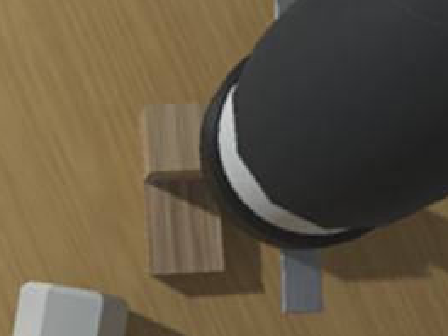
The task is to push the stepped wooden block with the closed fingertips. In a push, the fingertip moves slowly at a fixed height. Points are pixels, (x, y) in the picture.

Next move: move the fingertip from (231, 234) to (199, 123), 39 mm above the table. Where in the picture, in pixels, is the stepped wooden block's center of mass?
(181, 164)

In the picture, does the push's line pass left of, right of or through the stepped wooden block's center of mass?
Right of it

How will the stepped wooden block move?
It slides, and turns counterclockwise by about 35° (seen from above).
